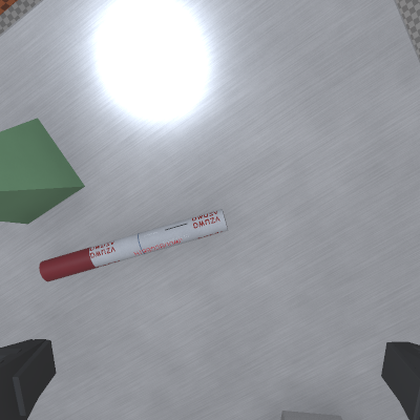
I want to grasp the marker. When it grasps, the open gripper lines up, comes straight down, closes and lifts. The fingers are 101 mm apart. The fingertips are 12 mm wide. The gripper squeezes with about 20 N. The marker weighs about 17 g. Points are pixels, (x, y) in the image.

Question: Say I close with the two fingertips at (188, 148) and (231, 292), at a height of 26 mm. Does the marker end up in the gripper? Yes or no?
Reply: No
